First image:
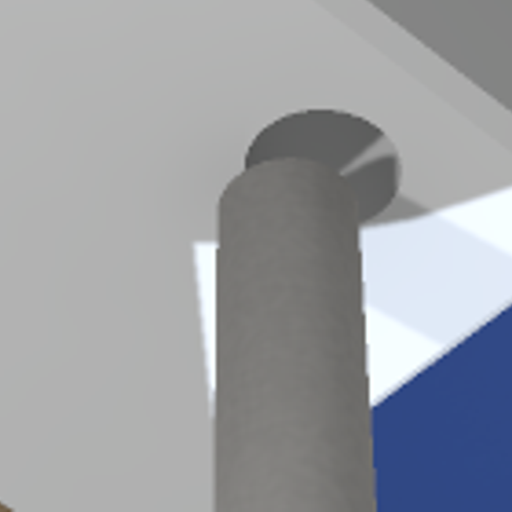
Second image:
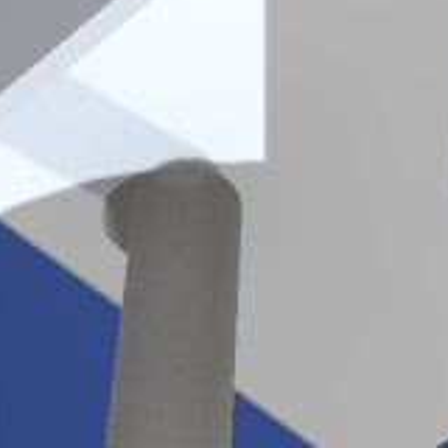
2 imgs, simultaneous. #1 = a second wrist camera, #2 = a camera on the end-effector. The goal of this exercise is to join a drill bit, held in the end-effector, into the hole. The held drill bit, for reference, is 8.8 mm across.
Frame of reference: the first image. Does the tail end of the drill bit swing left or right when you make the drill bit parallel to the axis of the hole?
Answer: Left
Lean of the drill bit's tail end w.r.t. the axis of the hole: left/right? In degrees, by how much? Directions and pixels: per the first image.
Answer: Right, 4°
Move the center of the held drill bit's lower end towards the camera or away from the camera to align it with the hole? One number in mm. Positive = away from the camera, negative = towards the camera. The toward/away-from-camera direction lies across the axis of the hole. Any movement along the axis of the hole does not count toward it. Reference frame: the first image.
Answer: -2.4
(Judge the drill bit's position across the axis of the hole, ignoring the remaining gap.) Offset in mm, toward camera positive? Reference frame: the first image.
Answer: -2.4 mm
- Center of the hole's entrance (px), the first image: x=323, y=170
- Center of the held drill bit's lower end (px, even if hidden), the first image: x=287, y=202
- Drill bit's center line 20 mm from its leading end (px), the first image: x=293, y=450
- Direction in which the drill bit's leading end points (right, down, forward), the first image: [-0.08, -0.49, 0.87]
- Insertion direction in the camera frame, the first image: [-0.01, -0.49, 0.87]
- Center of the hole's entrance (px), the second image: x=161, y=217
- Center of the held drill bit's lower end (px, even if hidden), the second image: x=188, y=199
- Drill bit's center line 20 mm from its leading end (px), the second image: x=173, y=388
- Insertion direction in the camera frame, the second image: [-0.01, -0.49, 0.87]
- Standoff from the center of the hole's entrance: 0.4 mm
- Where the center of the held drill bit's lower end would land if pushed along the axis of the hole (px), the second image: x=188, y=196
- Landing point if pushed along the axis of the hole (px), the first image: x=288, y=198
